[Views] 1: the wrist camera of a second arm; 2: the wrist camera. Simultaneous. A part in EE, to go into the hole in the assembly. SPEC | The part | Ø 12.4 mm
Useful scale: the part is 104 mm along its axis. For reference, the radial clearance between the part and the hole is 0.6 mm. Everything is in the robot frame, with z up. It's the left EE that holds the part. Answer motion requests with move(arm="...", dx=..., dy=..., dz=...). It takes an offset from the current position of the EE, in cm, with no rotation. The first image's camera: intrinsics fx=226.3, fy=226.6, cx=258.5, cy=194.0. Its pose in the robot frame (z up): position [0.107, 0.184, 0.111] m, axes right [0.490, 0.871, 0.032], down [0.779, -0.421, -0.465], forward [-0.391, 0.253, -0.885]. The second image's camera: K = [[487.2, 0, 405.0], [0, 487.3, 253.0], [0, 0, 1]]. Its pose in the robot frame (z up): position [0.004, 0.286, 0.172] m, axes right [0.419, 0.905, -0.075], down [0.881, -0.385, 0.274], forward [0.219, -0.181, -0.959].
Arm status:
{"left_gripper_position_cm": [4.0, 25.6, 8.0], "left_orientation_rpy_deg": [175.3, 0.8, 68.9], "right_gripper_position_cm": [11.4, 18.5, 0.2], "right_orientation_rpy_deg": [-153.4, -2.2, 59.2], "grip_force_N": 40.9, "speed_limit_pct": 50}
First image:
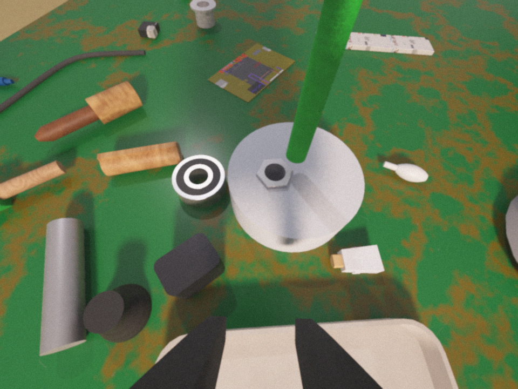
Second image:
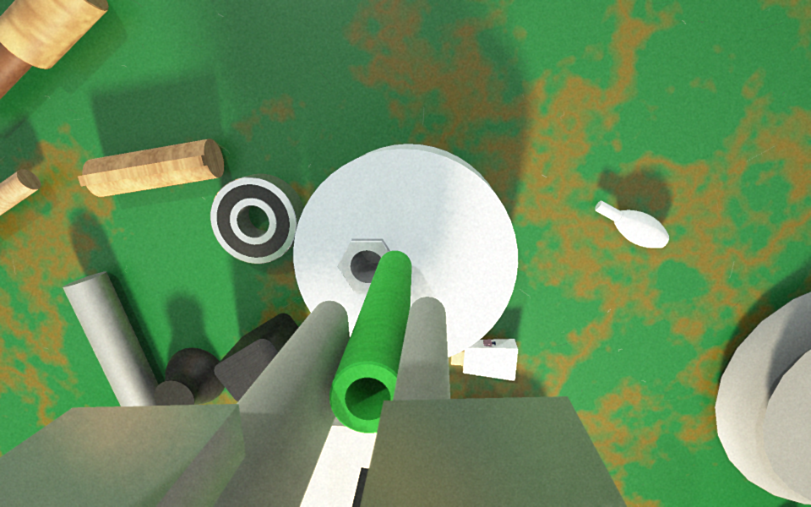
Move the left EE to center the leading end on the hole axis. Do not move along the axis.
move(arm="left", dx=-0.2, dy=-1.3, dz=0.0)

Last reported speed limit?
50%

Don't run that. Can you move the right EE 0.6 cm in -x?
move(arm="right", dx=-0.6, dy=0.0, dz=0.0)
